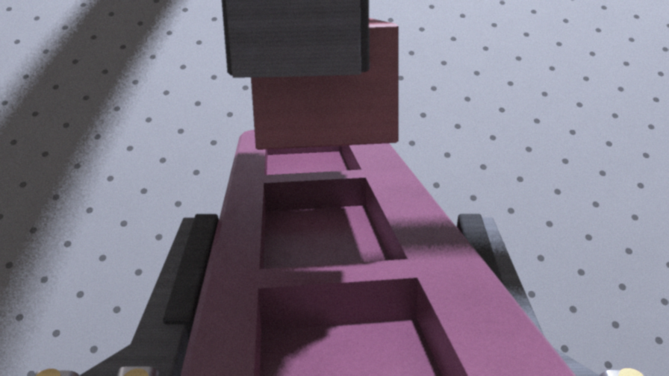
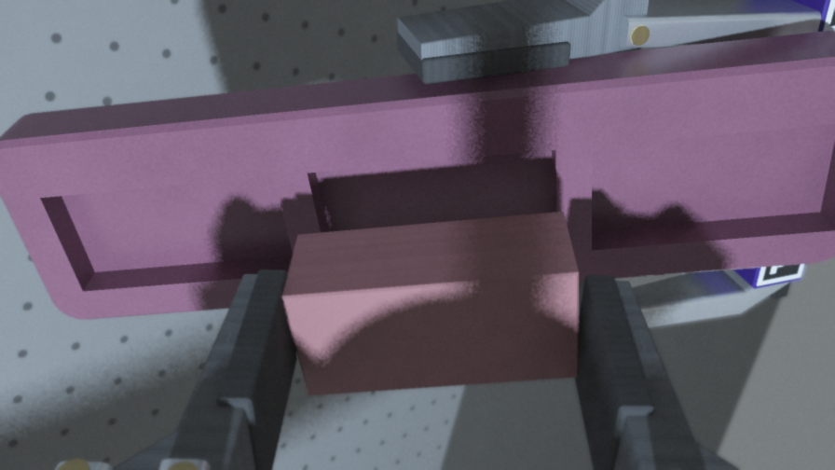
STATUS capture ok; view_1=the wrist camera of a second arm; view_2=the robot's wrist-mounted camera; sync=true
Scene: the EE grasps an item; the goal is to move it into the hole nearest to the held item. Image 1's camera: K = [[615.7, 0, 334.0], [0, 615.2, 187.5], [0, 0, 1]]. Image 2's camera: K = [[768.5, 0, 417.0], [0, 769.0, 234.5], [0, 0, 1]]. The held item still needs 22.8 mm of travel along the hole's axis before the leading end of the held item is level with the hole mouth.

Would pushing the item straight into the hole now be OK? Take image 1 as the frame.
Yes. It's lined up and straight, so push it straight in.
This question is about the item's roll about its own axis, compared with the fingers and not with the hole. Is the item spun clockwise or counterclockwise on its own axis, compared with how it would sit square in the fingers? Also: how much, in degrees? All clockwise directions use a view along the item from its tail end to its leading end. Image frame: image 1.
7 deg counterclockwise
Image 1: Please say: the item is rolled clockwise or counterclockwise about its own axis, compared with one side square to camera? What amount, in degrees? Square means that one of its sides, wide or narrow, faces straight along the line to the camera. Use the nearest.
4 deg counterclockwise
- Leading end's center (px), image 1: (317, 118)
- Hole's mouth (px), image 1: (322, 214)
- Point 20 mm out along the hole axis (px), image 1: (319, 130)
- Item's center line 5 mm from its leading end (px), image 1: (316, 96)
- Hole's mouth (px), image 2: (436, 214)
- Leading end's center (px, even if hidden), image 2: (435, 272)
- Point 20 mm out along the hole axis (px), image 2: (435, 263)
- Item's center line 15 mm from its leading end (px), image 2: (435, 318)
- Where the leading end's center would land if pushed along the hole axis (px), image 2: (436, 215)
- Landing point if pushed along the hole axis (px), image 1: (321, 214)
